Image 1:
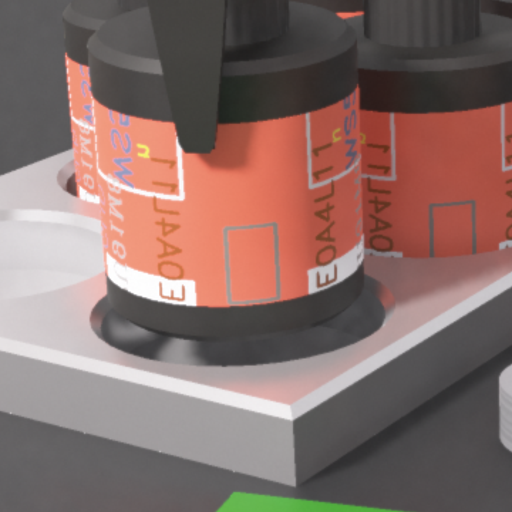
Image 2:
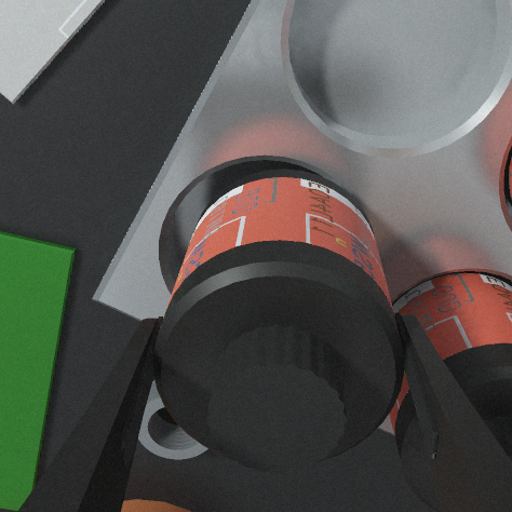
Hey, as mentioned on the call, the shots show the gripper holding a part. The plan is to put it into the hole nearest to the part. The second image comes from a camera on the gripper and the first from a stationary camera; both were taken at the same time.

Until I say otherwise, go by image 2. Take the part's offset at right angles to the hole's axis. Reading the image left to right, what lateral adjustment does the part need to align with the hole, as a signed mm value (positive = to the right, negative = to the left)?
-5.1 mm
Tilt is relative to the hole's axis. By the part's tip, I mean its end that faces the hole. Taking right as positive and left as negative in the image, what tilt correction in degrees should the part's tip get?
-2°
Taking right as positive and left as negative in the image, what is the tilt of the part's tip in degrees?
2°
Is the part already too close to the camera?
Yes
